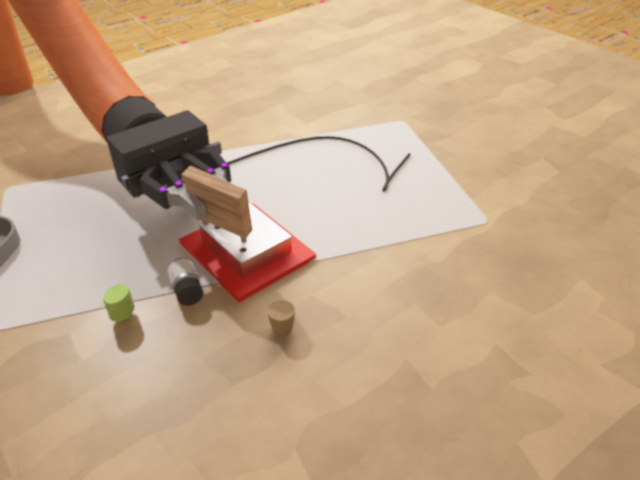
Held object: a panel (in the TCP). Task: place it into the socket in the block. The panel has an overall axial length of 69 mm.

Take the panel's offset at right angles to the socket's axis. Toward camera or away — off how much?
4.0 mm away from the camera.
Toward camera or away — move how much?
4.0 mm toward the camera.
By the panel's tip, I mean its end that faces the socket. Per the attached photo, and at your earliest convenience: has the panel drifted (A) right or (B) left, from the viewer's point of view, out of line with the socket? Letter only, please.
B
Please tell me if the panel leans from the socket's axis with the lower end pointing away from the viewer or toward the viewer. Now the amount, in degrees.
11° away
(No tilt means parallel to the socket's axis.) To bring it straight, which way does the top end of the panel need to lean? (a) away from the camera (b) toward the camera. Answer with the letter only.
a
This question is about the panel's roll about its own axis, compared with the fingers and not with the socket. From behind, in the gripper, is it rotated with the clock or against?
against
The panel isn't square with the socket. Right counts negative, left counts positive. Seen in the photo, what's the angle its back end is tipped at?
3°
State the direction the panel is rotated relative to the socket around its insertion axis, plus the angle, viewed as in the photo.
counterclockwise, 21°
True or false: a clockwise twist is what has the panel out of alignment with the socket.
False
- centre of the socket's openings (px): (230, 238)
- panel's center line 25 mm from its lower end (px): (221, 215)
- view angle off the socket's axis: 50°
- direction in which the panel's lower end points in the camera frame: [0.01, 0.61, 0.79]
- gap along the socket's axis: 4.3 mm
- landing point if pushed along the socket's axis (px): (225, 235)
